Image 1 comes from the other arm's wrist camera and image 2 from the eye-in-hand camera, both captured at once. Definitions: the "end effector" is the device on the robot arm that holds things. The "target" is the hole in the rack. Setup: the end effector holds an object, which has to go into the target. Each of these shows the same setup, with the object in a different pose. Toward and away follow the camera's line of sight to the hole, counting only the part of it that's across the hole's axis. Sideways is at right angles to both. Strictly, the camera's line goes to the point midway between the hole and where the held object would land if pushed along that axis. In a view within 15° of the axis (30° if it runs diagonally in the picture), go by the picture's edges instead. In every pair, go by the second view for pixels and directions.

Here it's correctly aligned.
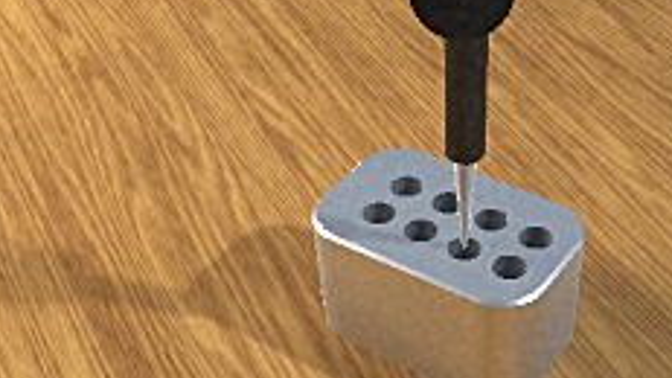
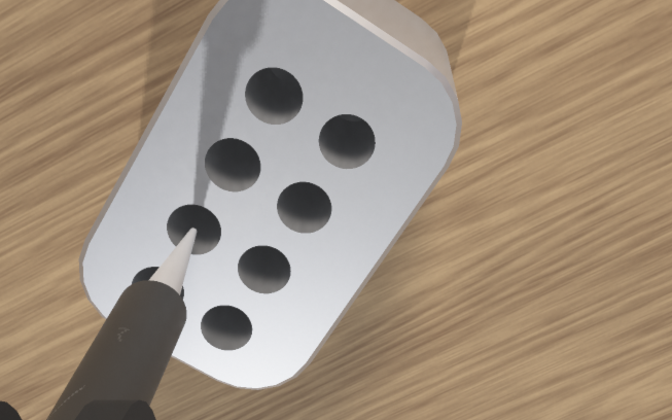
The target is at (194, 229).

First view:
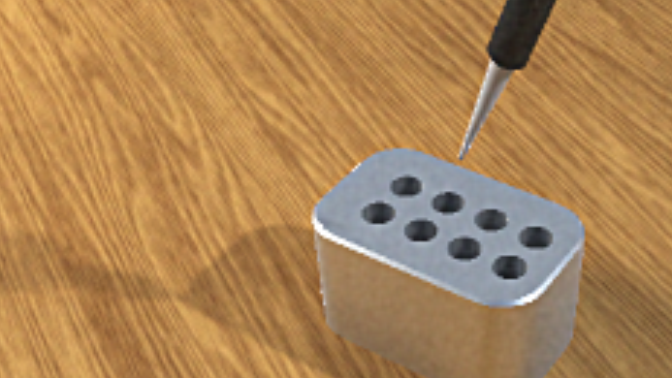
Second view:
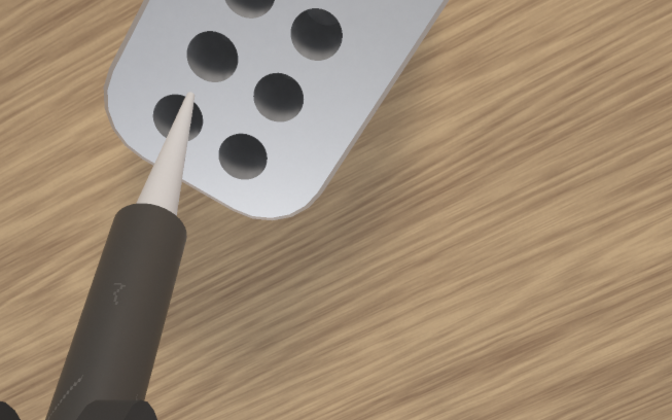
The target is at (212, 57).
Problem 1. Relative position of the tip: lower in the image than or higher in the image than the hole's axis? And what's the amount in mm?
Higher, 1 mm
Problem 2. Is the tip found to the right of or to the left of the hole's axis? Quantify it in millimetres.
Right, 1 mm
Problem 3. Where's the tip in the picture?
(190, 95)

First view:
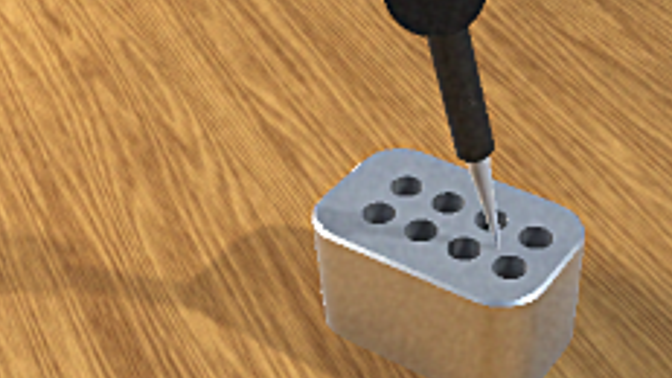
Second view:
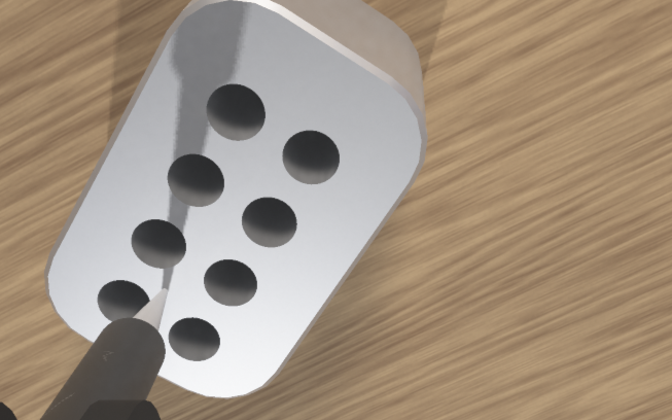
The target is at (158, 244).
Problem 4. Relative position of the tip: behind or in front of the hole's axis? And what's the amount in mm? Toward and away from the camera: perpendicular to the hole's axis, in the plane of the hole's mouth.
Behind, 7 mm
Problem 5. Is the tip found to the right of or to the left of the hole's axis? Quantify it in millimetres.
Right, 4 mm
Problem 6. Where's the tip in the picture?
(164, 291)

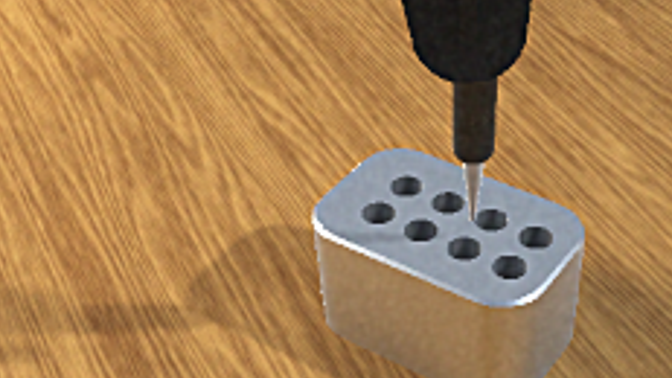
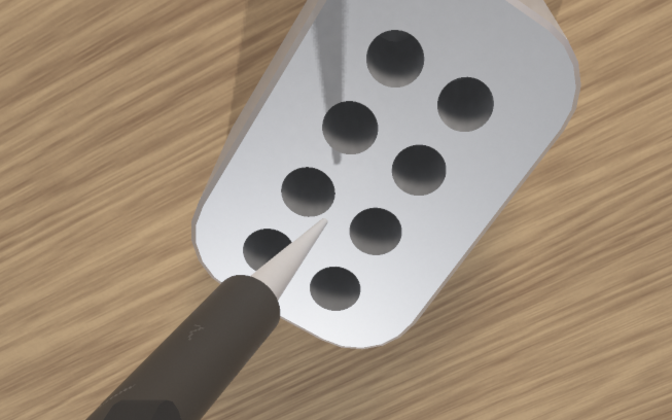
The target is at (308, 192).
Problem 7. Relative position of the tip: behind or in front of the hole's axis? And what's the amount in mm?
Behind, 1 mm
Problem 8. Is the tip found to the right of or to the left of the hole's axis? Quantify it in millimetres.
Right, 3 mm
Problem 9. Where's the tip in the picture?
(324, 221)
